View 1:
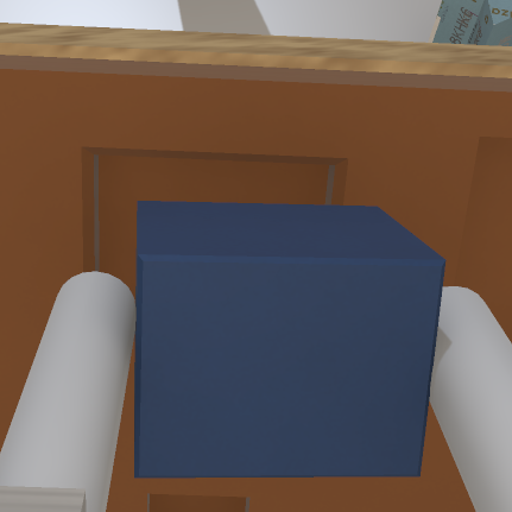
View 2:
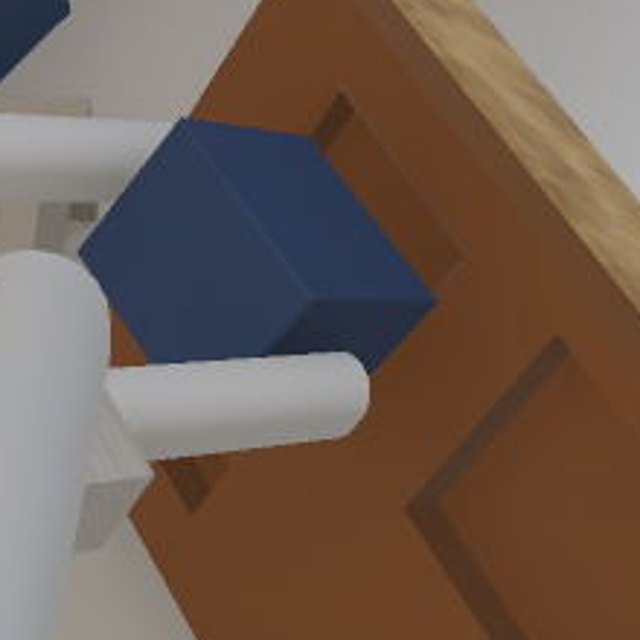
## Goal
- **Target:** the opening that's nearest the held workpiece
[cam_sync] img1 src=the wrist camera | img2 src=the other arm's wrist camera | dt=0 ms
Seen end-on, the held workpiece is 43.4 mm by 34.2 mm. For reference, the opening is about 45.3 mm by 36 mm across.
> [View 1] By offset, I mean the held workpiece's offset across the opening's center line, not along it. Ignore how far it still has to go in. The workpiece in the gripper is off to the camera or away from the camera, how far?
Away from the camera, 4 mm.
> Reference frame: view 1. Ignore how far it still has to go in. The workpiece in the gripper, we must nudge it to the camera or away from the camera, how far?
To the camera, 4 mm.
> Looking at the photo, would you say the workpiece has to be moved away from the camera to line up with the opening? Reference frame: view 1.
No
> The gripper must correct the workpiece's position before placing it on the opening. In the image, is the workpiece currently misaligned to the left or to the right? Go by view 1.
To the right
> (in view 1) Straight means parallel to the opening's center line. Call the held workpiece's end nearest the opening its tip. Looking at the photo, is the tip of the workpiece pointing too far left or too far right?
It's pointing too far left.
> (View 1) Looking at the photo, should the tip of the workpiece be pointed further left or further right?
It should be pointed further right.
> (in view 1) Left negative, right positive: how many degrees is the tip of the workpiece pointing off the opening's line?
-5°
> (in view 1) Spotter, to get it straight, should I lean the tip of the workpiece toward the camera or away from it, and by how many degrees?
Toward the camera, 8°
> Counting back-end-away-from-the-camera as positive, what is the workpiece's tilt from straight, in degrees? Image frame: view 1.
-8 degrees
